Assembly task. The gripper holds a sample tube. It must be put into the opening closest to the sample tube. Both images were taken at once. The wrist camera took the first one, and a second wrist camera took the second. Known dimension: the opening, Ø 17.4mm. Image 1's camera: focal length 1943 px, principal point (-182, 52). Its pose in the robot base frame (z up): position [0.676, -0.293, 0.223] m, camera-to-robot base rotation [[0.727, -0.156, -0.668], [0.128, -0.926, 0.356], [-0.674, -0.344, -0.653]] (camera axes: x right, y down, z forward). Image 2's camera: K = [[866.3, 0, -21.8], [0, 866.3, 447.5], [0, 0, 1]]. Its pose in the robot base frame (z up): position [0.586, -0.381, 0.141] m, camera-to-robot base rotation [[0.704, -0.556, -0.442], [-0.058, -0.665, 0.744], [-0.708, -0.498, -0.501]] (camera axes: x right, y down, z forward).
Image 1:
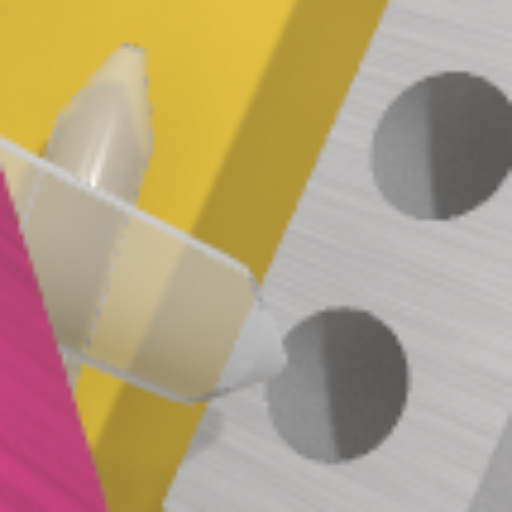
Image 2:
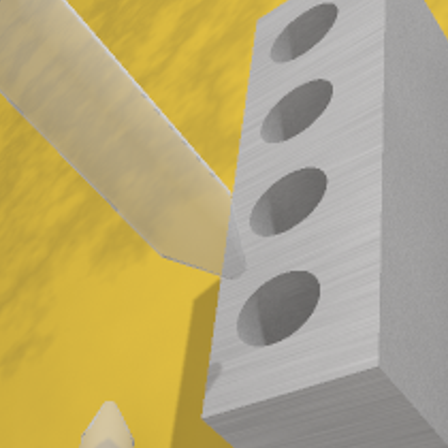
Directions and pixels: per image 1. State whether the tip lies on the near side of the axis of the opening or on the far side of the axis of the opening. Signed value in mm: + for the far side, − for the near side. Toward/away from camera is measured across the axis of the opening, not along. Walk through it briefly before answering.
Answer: Image 1: tip at (269, 360), opening at (335, 384)
Image 2: tip at (237, 270), opening at (277, 308)
Let g be the gap along the axis, d the offset away from image 1's camera, and s the offset downward in image 1
s ≈ 0.7 mm
In image 1 it looks 7.1 mm out along the axis: 0.53 g + 0.85 d = 7.1
In image 2 it looks 9.8 mm out along the axis: 0.78 g + 0.33 d - 0.53 s = 9.8
Solving: g = 12.9 mm, d = 0.3 mm
Answer: 0.3
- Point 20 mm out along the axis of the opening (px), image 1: (238, 339)
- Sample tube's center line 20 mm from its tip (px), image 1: (165, 311)
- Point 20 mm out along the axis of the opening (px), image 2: (217, 243)
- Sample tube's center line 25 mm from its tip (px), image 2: (154, 180)
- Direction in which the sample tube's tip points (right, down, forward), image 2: [0.71, 0.50, 0.50]
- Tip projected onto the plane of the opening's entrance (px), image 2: (275, 311)
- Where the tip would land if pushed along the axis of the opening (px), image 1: (330, 388)
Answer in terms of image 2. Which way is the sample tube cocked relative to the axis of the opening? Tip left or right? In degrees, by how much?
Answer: 0°
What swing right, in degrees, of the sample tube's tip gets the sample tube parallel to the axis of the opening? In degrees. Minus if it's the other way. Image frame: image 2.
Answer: 0
